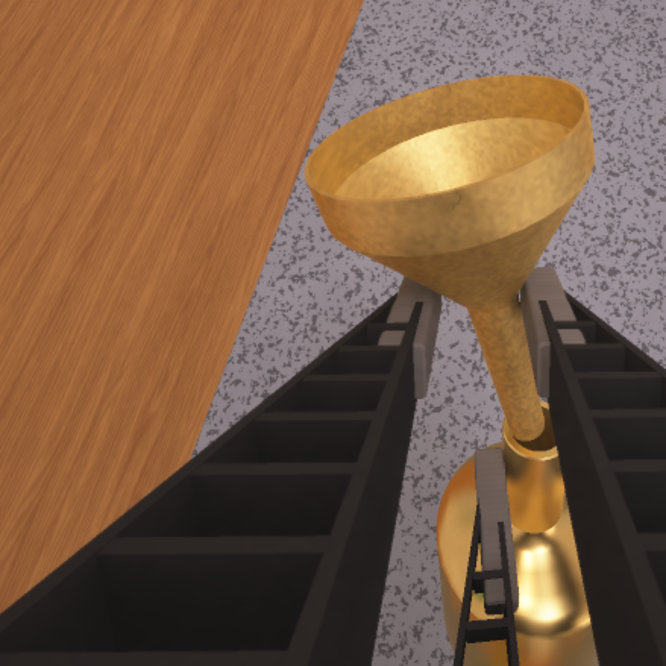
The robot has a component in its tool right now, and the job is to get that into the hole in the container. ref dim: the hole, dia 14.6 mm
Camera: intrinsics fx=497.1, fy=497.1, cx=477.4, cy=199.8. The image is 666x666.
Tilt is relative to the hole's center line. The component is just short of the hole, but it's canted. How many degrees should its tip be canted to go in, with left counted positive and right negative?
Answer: +12°
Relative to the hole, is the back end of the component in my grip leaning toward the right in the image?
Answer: No
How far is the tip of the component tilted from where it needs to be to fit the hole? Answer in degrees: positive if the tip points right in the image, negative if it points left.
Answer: +12°
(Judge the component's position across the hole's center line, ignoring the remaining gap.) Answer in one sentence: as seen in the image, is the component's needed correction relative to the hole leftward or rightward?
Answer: Its needed correction is rightward.
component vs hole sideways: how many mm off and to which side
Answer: 2.7 mm, left
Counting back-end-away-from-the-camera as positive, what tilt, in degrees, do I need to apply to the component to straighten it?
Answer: 3 degrees
